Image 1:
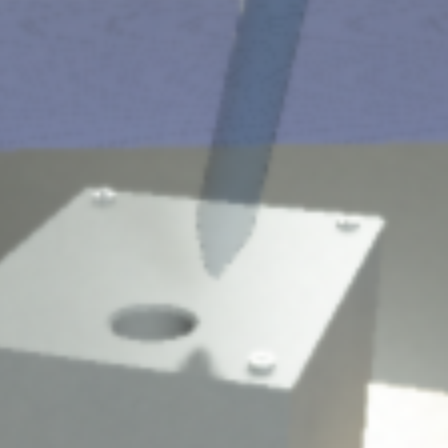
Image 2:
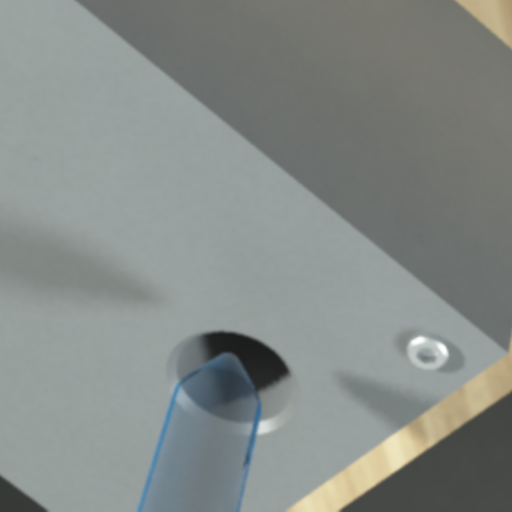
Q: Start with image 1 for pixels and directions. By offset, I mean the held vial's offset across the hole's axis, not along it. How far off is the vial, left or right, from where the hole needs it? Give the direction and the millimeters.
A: 9.0 mm right
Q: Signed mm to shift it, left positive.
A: 9.0 mm
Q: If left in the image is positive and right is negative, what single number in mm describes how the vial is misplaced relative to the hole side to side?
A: -9.0 mm
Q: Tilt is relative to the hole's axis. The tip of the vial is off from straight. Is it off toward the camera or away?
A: away
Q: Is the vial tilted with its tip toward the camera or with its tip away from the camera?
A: It's tilted 2° with its tip away from the camera.
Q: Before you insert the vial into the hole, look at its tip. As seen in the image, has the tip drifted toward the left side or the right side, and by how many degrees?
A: The left side, 11 degrees
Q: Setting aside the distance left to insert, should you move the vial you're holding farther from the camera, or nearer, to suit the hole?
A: Nearer
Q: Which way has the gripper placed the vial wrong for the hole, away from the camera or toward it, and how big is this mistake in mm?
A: Away from the camera, 2.1 mm.
